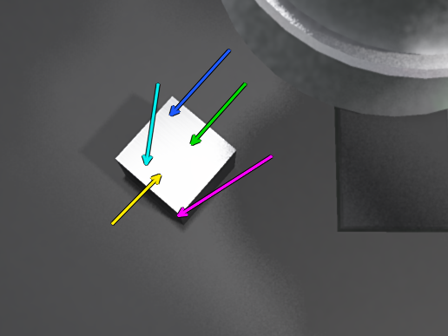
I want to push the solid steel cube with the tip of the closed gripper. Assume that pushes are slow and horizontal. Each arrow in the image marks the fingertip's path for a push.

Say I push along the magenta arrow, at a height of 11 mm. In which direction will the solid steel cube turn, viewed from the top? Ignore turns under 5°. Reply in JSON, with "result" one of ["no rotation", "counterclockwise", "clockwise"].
{"result": "clockwise"}

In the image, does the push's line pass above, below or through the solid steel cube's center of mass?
Below it

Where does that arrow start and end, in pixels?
From [271, 156] to [178, 215]
